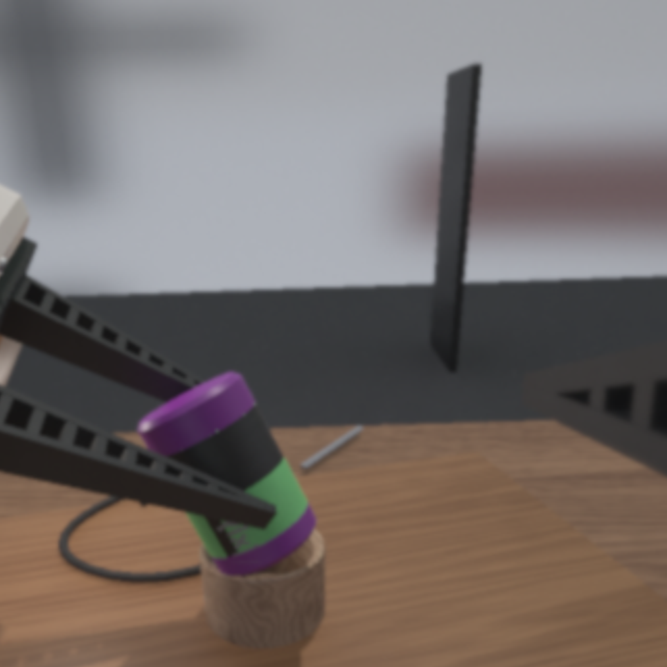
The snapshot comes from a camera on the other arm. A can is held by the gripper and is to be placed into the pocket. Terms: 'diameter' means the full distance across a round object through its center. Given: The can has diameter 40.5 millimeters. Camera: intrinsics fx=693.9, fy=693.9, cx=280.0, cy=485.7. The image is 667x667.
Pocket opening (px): [262, 545]
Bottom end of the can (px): [269, 547]
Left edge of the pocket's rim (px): [209, 548]
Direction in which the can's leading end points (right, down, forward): [0.46, 0.85, 0.26]
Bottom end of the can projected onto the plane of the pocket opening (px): [270, 569]

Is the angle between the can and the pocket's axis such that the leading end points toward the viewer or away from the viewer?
Toward

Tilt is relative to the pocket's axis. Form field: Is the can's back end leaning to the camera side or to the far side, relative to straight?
The back end leans 11° to the far side.

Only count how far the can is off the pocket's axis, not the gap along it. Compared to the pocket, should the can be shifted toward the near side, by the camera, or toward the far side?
Toward the far side, 17.4 mm.

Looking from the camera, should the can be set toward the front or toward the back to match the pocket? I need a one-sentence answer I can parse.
It should be set toward the back.

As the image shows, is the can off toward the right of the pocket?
Yes

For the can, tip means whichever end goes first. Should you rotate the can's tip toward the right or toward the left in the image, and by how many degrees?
Toward the left, 25°

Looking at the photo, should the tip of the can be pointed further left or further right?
It should be pointed further left.
